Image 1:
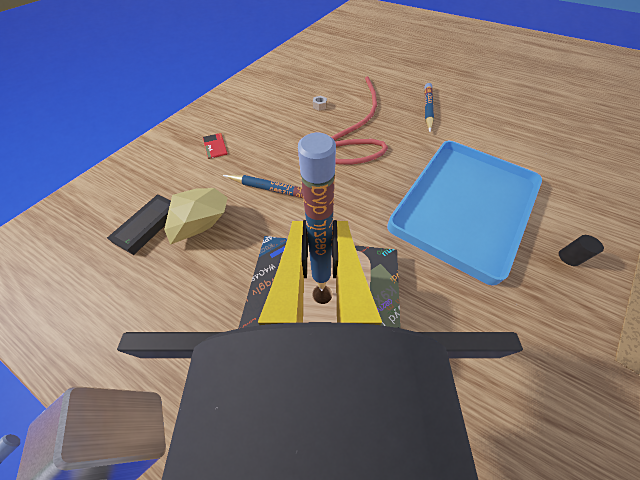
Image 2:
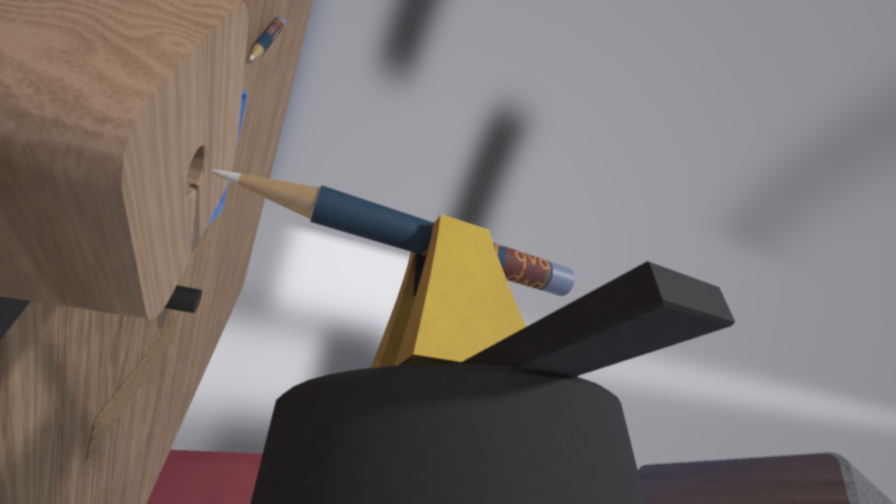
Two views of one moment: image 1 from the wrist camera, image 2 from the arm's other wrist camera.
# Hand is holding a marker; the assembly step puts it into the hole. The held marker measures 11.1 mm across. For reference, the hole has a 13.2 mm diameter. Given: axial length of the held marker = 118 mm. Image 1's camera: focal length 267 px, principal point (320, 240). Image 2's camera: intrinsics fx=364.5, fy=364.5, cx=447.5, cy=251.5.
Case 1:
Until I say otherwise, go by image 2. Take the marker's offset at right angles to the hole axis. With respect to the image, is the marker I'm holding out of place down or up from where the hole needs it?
up
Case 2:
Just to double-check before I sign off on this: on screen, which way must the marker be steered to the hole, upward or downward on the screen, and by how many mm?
Downward, 1 mm
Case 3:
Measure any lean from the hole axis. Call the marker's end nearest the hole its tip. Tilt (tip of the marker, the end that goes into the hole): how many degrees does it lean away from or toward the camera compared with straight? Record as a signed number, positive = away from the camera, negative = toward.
2°
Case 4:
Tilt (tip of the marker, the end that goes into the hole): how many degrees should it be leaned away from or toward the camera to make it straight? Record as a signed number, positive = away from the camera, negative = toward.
-2°
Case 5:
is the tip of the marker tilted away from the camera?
yes
